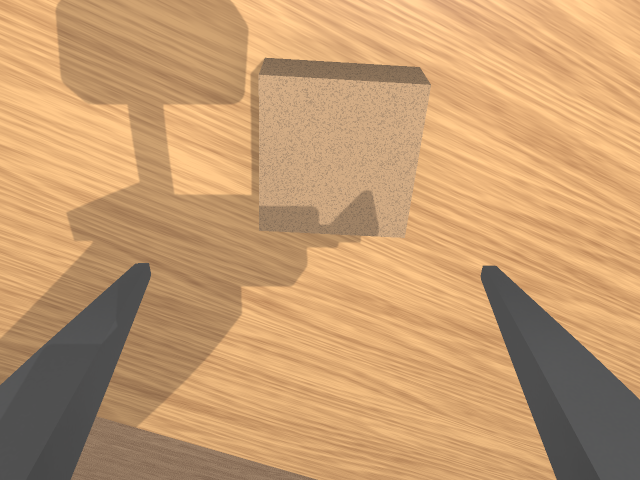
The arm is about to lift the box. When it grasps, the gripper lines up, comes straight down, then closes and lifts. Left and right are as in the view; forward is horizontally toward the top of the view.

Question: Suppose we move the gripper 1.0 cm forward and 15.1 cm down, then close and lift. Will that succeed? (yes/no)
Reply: no
